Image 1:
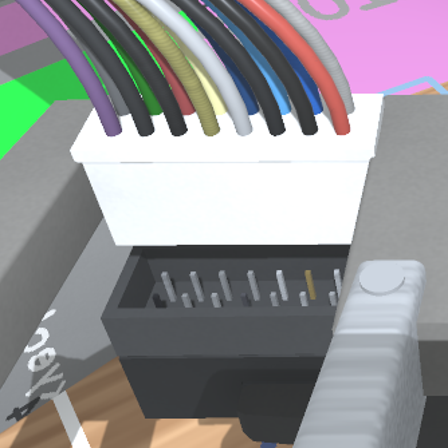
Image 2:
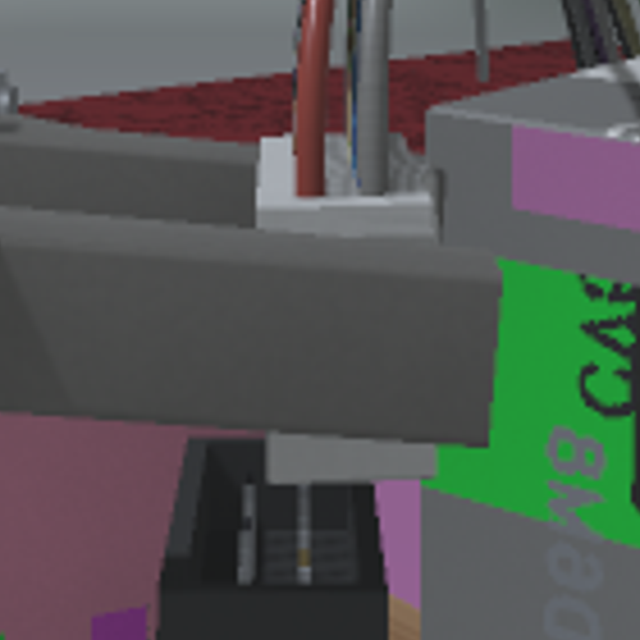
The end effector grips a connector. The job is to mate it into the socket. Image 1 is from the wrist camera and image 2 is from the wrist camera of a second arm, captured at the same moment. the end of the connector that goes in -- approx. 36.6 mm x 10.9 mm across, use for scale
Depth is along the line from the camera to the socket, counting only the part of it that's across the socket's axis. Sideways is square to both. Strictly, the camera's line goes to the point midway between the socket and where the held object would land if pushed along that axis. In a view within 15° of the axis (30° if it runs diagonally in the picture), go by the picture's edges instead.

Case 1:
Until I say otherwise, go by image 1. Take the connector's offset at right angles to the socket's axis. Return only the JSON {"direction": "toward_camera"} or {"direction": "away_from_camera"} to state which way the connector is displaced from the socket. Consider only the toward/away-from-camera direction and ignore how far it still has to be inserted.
{"direction": "away_from_camera"}
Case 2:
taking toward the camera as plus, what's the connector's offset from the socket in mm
-4.8 mm
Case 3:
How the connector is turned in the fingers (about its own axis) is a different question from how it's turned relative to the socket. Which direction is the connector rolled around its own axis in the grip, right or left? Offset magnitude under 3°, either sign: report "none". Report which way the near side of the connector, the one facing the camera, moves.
none
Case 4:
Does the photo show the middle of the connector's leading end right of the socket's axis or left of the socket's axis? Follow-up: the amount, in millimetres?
Right, 1.8 mm
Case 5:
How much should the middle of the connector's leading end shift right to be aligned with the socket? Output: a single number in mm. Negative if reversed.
-1.8
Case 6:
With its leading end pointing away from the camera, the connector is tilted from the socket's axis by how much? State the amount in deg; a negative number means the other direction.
2.1
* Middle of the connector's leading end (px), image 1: (257, 217)
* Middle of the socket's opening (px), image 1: (259, 276)
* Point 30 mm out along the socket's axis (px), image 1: (213, 108)
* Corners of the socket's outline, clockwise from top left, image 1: (143, 248), (393, 245), (384, 305), (116, 308)
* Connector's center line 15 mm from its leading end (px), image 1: (236, 138)
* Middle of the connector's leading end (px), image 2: (345, 412)
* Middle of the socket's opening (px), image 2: (275, 504)
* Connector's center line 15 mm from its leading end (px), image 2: (338, 207)
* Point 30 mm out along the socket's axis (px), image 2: (275, 92)
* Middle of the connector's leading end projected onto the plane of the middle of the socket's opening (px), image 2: (345, 503)
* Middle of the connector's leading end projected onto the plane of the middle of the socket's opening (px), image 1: (265, 250)
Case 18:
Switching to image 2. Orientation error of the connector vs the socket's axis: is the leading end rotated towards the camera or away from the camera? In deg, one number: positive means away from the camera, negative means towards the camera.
1.0
